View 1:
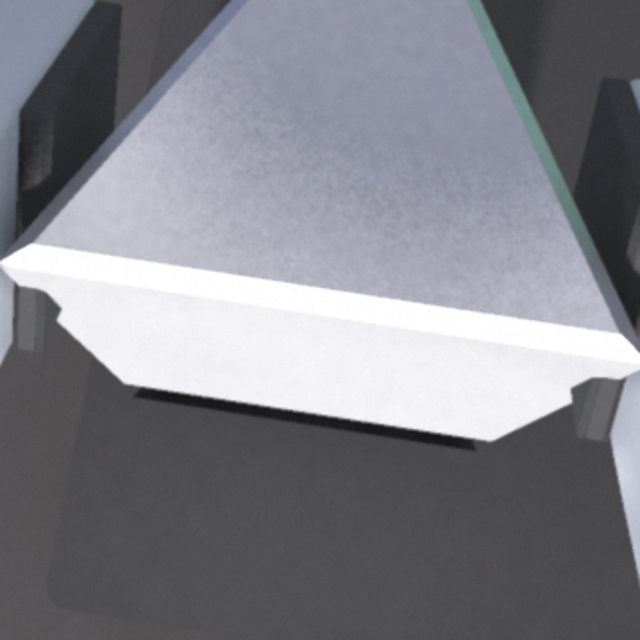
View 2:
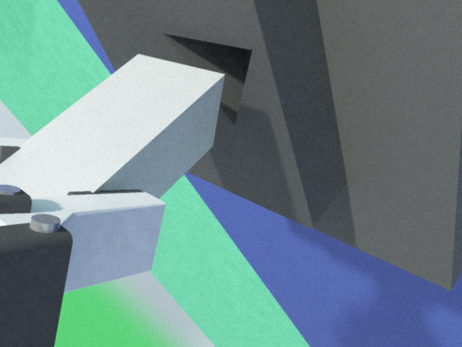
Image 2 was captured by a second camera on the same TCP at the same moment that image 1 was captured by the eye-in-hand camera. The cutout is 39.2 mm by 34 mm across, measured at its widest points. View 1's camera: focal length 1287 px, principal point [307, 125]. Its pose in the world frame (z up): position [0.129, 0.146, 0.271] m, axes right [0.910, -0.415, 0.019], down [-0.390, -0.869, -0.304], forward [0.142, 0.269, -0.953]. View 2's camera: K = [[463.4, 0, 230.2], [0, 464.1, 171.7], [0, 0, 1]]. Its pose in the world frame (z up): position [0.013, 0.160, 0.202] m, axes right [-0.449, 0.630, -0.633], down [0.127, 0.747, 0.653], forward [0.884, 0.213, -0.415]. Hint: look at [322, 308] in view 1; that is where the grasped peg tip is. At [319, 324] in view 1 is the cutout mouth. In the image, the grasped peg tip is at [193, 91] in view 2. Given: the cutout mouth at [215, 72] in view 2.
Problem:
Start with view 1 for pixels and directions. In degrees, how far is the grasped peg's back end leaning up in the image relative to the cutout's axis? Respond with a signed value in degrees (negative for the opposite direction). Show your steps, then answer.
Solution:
Tip at [322, 308]
50 mm back along its center line: [339, 188]
If it were straight, that would be at [344, 189]
The difference has a component of 1.1 px up in the image
At about 13.75 px/mm, that's 1.1 / 13.75 = 0.1 mm
Its back end leans asin(0.1 / 50) = 0° that way
Answer: 0

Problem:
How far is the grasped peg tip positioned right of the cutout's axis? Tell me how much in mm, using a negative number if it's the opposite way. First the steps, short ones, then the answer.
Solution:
Tip at [322, 308], cutout at [319, 324]
Gap along the axis ≈ 10.6 mm
Pushed straight in, it lands at [319, 324]
Its miss has a component of 0.9 px right
Scale that way ≈ 8.68 px/mm
Offset = 0.9 / 8.68 = 0.1 mm
Answer: 0.1

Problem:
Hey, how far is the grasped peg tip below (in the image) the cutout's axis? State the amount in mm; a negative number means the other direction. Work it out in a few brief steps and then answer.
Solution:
Tip at [322, 308], cutout at [319, 324]
Gap along the axis ≈ 10.6 mm
Pushed straight in, it lands at [319, 324]
Its miss has a component of 0.8 px up in the image
Scale that way ≈ 8.68 px/mm
Offset = 0.8 / 8.68 = 0.1 mm
Answer: -0.1

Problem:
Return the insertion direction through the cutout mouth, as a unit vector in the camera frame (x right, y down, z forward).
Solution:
[-0.02, 0.30, 0.95]

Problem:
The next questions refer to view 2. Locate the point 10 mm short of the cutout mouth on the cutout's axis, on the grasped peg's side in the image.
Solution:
[194, 90]

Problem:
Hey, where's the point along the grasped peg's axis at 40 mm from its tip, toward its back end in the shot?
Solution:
[96, 176]

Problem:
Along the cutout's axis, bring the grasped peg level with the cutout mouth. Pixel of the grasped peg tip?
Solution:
[215, 72]
